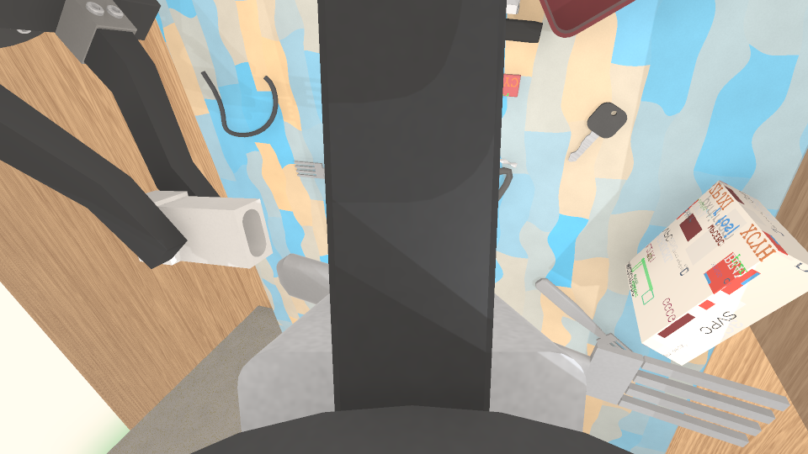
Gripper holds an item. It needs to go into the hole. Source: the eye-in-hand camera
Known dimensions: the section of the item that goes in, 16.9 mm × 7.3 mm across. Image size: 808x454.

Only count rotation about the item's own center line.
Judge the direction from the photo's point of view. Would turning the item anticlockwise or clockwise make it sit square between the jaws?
Clockwise
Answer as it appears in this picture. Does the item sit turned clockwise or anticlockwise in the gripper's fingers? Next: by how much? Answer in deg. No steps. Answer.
22 degrees anticlockwise
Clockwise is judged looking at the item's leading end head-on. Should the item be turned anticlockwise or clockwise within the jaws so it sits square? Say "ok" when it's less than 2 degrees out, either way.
Anticlockwise
